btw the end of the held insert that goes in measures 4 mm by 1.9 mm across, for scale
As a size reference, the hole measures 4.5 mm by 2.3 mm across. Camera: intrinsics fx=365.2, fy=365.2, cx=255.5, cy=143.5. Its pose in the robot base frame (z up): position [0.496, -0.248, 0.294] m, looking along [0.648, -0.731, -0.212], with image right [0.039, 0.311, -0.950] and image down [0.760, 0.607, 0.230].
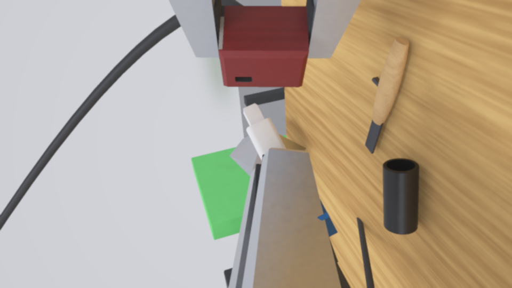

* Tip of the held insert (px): (249, 106)
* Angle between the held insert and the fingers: 28 degrees
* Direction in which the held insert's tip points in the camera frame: [-0.44, -0.87, 0.23]
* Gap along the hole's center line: 8.6 mm
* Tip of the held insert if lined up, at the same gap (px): (242, 106)
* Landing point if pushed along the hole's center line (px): (249, 79)
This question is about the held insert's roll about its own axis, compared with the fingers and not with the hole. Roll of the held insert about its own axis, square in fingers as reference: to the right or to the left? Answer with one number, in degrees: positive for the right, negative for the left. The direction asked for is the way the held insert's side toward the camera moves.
-10
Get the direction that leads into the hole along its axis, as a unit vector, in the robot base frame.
[-0.42, -0.85, -0.31]
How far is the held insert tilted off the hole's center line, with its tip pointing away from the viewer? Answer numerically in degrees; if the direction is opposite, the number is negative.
-9
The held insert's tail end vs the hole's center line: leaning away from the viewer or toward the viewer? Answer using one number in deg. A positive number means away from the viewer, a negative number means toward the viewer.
9
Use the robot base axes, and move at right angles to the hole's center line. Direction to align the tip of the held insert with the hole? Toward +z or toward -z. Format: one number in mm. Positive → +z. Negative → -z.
1.6
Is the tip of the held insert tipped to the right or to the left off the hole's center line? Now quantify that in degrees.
27 degrees left
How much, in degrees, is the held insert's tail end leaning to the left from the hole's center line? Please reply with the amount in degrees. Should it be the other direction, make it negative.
-27
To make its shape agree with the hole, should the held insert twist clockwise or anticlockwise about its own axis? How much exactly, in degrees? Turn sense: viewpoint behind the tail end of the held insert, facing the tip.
1 degree anticlockwise
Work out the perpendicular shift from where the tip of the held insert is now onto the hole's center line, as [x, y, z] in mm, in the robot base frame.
[-0.1, -0.5, 1.6]
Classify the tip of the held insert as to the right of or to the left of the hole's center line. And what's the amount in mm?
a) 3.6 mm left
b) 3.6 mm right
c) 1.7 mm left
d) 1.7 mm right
d
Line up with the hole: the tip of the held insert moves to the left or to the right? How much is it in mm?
1.7 mm left
